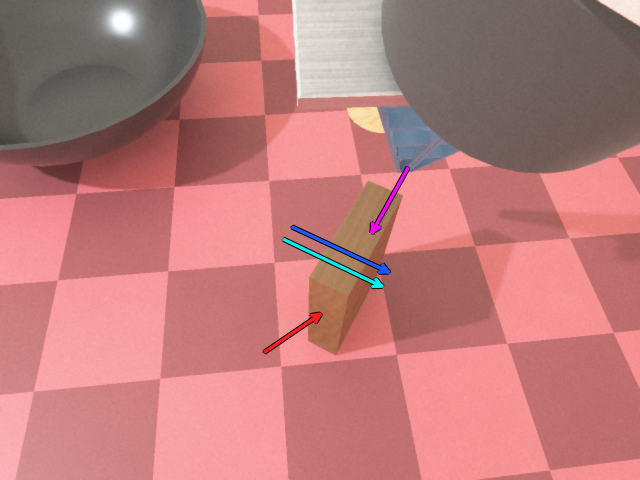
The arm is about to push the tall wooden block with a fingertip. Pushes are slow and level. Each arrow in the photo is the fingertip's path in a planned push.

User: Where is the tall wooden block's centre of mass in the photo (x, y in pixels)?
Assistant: (350, 275)

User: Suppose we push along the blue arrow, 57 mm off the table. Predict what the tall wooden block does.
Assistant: It starts to tip over.
